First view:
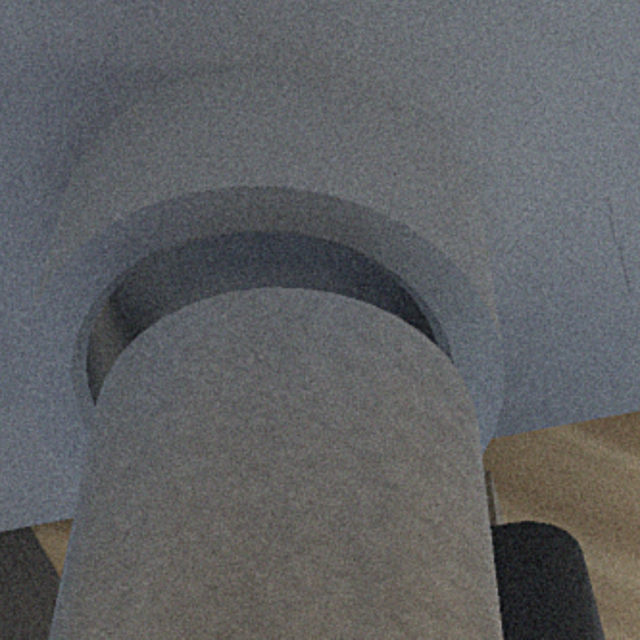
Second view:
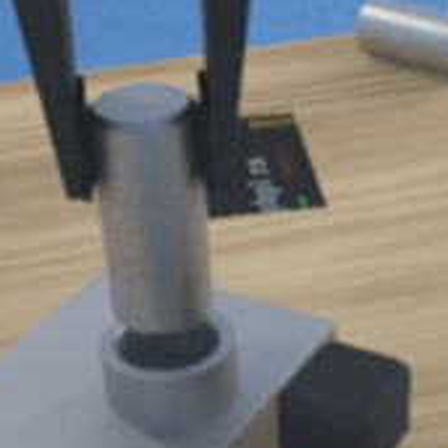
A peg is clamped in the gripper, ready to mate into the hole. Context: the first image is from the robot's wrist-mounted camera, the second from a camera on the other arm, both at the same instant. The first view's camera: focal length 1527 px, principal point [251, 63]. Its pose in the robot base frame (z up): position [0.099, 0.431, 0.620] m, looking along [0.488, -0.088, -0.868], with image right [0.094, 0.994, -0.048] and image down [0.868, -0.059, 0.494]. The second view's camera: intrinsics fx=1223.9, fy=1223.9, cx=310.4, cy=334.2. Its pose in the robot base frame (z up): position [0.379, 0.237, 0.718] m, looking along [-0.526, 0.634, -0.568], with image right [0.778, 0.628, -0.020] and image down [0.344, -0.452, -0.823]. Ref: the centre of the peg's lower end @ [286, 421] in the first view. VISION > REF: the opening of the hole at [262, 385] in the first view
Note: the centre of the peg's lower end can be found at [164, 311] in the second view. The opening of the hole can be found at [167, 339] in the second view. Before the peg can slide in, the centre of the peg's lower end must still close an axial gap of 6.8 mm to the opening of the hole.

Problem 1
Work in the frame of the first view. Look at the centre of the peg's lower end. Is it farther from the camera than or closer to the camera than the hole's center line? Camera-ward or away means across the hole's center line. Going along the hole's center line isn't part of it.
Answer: Closer
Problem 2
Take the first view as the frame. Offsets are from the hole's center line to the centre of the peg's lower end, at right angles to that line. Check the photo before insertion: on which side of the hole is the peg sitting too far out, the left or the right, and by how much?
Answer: The right, 1.9 mm
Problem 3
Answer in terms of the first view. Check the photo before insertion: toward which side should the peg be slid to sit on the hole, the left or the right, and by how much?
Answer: The left, 1.9 mm
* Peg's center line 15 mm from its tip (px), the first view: [279, 587]
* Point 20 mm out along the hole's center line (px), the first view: [249, 594]
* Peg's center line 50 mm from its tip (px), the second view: [145, 140]
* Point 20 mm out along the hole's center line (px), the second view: [160, 275]
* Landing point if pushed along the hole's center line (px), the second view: [166, 332]
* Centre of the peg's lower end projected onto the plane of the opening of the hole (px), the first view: [288, 357]
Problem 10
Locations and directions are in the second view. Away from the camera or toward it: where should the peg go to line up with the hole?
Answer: Toward it
